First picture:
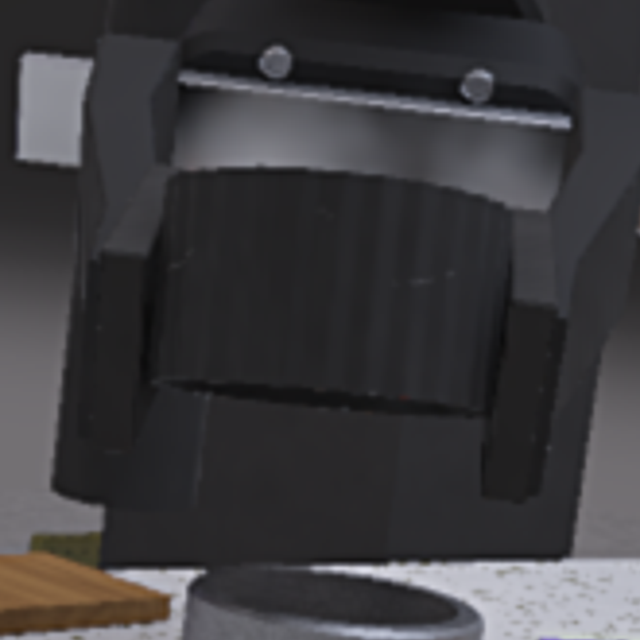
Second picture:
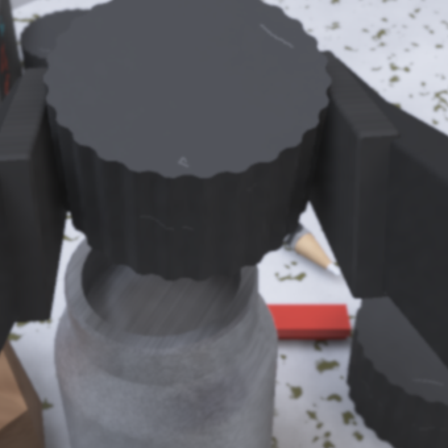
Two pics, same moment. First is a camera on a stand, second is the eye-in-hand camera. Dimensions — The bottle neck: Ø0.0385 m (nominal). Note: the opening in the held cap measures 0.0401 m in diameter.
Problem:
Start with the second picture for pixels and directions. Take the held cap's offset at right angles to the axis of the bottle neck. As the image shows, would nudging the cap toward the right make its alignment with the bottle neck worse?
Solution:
Yes
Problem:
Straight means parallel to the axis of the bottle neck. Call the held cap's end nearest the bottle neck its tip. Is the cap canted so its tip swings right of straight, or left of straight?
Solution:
Left
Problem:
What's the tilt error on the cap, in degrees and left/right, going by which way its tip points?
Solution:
2° left
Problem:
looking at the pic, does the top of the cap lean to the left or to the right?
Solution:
right
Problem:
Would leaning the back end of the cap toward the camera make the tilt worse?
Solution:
Yes
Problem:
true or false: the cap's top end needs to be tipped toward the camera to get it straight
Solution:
false
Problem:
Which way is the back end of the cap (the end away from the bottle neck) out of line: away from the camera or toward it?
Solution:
Toward it
